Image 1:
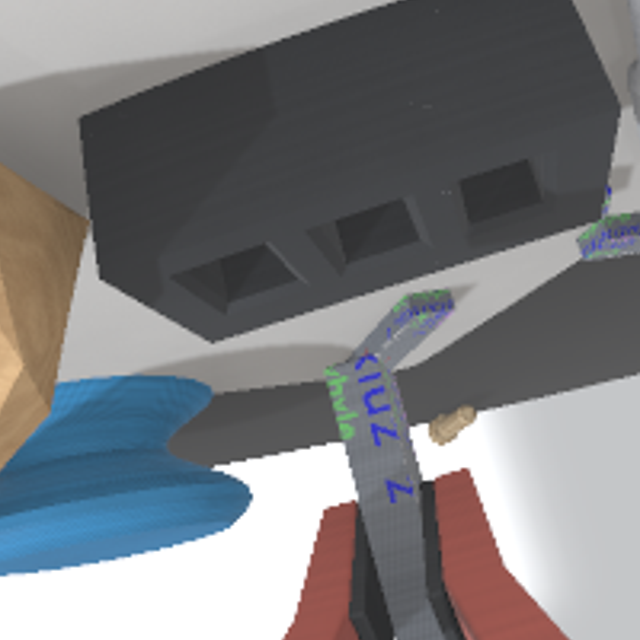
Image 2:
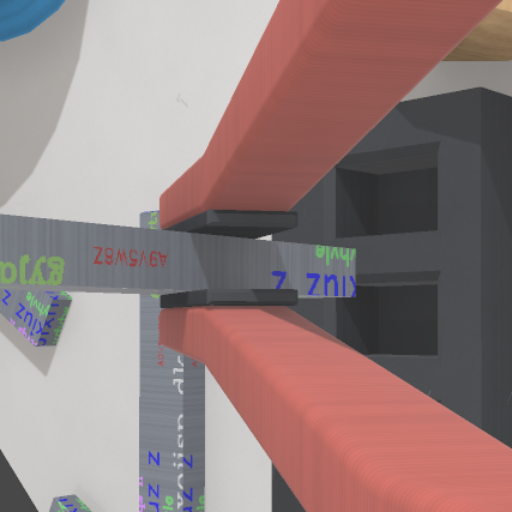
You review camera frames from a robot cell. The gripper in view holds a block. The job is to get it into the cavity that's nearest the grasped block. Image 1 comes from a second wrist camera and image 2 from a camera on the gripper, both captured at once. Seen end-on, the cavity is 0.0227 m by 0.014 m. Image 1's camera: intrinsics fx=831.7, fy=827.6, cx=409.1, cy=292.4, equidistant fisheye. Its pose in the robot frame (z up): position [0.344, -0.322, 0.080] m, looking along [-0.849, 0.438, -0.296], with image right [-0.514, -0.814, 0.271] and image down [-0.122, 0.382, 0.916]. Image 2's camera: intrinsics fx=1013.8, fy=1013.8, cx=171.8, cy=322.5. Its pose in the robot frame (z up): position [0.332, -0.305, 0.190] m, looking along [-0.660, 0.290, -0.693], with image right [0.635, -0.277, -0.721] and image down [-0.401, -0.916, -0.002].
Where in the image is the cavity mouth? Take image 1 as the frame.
(374, 240)
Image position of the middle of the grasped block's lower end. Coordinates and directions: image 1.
(360, 371)
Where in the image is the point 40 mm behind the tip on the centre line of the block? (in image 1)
(428, 617)
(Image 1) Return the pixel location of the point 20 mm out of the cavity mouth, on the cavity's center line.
(406, 352)
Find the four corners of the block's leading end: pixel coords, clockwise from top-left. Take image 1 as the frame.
(326, 367), (372, 353), (391, 374), (350, 386)
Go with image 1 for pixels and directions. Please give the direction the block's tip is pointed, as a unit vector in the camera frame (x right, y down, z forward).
[-0.26, -0.91, 0.32]
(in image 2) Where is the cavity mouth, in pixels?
(379, 319)
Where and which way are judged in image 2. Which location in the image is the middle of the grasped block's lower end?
(315, 274)
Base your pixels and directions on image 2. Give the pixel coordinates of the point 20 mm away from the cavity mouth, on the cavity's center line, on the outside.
(312, 319)
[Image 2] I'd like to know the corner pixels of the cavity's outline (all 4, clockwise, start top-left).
(330, 284), (432, 280), (432, 358), (330, 355)
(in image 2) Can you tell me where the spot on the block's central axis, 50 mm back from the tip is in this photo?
(97, 260)
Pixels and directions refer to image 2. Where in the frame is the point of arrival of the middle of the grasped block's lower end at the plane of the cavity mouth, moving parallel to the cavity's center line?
(385, 278)
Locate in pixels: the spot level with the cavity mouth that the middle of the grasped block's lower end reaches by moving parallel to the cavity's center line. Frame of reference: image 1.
(328, 251)
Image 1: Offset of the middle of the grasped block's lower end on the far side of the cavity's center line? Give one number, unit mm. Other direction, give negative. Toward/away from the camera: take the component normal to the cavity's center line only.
-1
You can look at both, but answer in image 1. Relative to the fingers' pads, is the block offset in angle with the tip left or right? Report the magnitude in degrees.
0°
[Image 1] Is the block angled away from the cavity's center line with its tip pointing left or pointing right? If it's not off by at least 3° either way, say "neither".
neither
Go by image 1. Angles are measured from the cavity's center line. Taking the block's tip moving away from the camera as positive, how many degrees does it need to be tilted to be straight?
-2°
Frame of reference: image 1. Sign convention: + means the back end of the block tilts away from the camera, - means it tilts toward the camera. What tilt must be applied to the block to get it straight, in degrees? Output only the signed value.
+2
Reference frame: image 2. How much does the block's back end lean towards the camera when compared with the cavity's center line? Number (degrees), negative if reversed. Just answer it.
2
